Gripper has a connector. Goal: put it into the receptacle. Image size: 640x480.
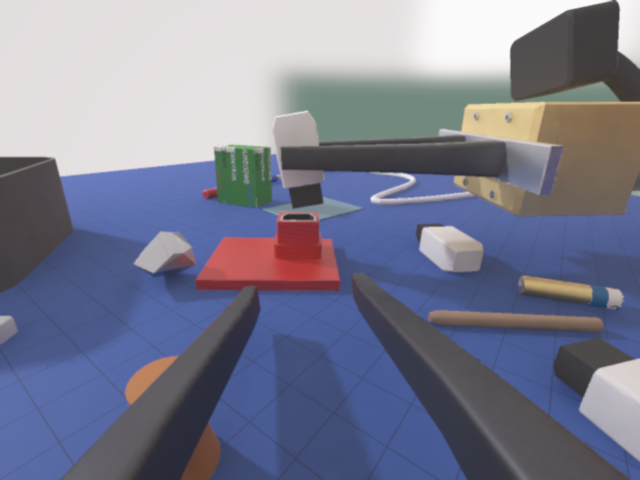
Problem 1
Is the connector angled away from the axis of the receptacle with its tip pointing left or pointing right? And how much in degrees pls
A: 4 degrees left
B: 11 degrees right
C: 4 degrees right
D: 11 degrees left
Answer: B
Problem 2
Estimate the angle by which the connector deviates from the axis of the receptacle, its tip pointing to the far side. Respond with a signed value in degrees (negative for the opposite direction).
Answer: 2
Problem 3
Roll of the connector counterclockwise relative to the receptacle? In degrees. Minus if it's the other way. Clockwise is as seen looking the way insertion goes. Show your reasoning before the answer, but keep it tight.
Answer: Across its tip, its midline runs from [293, 205] to [323, 200]
Matched to the receptacle, that would run from [293, 205] to [323, 200]
So it's rolled about 0°
=> 0
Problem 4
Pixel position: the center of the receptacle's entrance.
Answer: [298, 216]
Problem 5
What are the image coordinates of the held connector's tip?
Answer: [308, 203]
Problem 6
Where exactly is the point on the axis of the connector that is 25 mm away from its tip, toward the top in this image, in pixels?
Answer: [300, 161]
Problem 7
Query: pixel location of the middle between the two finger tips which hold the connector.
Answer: [283, 155]
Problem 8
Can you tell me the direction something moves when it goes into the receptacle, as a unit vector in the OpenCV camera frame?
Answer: [-0.03, 0.93, 0.36]
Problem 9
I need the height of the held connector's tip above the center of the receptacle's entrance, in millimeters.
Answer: 8.8
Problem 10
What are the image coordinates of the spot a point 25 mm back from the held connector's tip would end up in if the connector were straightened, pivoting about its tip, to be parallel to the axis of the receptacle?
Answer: [308, 161]
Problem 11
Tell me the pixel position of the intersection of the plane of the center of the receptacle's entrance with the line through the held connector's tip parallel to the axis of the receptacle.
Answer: [307, 216]
